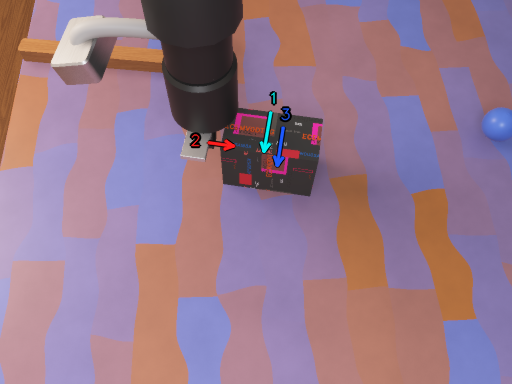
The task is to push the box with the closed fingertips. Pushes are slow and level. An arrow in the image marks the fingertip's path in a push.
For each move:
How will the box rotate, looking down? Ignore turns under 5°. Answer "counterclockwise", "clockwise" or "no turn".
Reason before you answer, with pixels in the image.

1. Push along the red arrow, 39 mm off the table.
Center of mass: (271, 152)
Path: (209, 142) to (233, 146)
The line of the push goes through the center of mass.
That leaves almost no lever to turn it.
Answer: no turn
